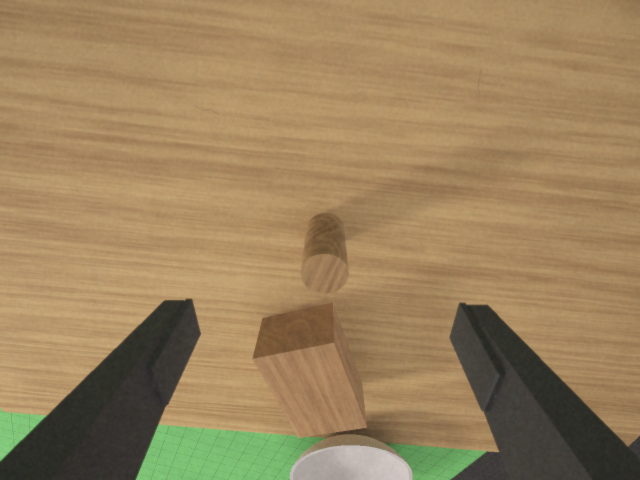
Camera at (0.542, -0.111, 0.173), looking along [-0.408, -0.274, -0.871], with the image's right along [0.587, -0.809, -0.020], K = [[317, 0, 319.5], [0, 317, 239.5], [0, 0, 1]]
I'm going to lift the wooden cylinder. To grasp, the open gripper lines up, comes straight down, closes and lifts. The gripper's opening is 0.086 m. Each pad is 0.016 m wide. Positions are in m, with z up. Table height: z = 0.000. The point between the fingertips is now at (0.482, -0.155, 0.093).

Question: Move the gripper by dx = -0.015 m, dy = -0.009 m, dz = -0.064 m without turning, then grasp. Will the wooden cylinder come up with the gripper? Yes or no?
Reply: Yes

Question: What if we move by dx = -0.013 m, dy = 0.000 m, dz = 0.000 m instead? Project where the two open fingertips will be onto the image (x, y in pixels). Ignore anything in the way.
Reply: (181, 338) and (424, 342)

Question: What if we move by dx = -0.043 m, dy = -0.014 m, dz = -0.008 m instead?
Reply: (189, 378) and (391, 382)

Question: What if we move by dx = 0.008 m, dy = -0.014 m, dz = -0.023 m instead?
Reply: (258, 280) and (474, 283)

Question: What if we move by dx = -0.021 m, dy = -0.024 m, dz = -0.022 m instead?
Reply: (244, 334) and (439, 338)
